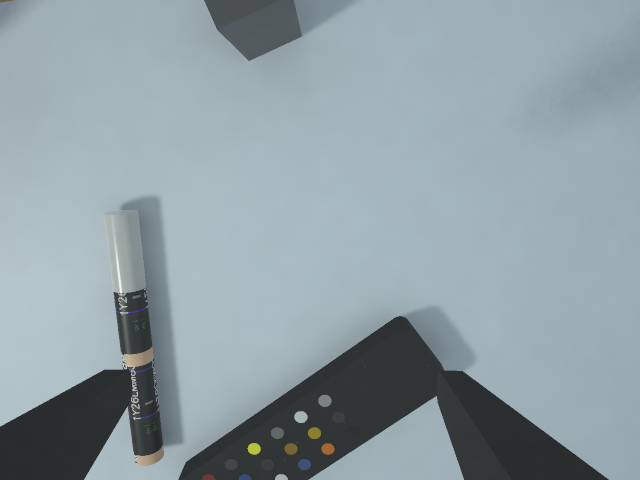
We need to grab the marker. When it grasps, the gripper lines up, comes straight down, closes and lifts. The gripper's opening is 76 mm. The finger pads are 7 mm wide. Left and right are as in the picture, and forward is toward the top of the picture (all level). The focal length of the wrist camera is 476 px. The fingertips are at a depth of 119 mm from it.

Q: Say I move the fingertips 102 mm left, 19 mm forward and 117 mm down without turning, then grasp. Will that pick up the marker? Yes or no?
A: No

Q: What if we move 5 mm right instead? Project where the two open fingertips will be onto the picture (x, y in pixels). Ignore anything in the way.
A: (151, 381) and (456, 383)

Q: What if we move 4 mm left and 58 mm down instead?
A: (182, 302) and (388, 303)

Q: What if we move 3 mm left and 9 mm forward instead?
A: (115, 350) and (425, 351)

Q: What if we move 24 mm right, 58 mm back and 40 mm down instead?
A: (255, 474) and (469, 476)
